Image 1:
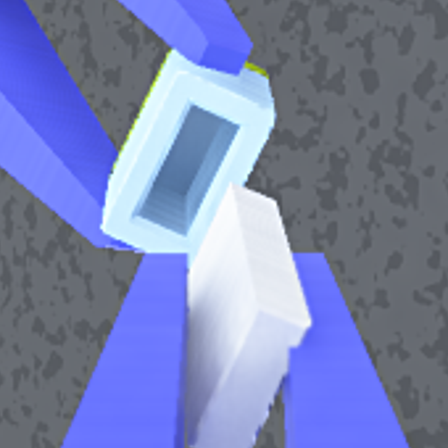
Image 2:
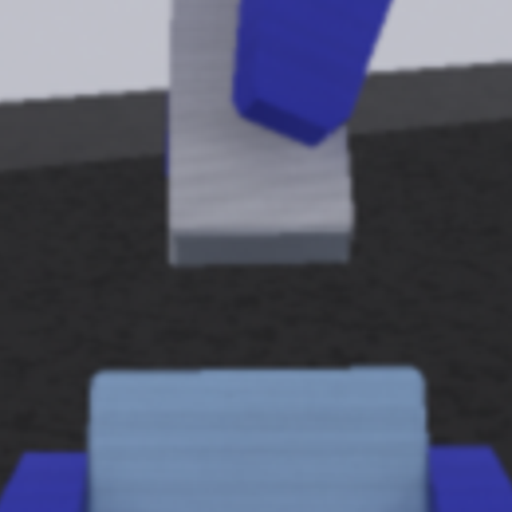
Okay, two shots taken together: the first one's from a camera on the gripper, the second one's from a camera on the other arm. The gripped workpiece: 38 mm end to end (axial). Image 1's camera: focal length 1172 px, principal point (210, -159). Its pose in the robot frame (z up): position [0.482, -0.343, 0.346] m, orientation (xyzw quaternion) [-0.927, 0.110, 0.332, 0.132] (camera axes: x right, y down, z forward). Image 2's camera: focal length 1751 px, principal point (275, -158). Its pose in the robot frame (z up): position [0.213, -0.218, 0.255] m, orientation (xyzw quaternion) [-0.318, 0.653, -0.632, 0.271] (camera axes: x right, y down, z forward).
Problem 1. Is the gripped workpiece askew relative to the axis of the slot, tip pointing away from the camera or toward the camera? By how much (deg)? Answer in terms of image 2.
Toward, 2°
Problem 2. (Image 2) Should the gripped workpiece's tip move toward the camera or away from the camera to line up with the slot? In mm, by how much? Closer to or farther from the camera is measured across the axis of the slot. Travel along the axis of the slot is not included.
Toward, 6.4 mm
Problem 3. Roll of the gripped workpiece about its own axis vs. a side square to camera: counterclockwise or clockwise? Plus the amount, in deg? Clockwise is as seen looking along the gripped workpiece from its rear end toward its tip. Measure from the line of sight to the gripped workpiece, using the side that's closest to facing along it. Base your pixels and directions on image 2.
Counterclockwise, 2°
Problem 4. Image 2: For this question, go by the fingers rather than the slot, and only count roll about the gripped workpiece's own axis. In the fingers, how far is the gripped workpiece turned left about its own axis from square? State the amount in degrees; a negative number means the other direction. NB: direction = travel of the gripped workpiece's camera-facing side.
25
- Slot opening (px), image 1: (188, 173)
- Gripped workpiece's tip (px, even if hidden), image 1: (225, 248)
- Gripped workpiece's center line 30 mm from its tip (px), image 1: (243, 354)
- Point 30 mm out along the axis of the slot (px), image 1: (189, 253)
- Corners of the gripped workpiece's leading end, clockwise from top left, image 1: (232, 185), (269, 200), (218, 310), (181, 295)
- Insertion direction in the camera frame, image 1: [-0.02, -0.11, 0.99]
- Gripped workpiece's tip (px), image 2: (260, 248)
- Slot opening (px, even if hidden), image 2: (257, 410)
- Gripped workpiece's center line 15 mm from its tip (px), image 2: (256, 137)
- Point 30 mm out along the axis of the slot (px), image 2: (255, 154)
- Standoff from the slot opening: 21.7 mm
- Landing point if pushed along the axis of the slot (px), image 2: (262, 437)
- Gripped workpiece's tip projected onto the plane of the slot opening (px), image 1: (220, 191)
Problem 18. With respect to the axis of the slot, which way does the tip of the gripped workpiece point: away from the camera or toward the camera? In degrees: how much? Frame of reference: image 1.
0°
